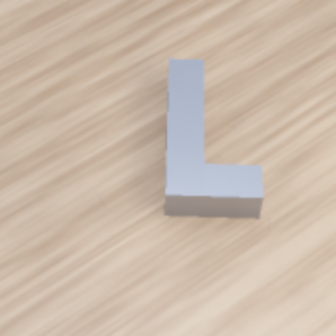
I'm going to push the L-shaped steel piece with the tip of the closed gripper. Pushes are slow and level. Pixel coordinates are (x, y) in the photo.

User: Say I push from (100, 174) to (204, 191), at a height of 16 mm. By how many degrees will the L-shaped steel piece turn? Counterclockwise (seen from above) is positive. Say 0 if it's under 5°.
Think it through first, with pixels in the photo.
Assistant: In the photo, it goes mostly right.
The center of mass is at (196, 148).
The push's line passes below the center of mass.
Pushing right, below the center of mass, turns it counterclockwise.
Answer: 27
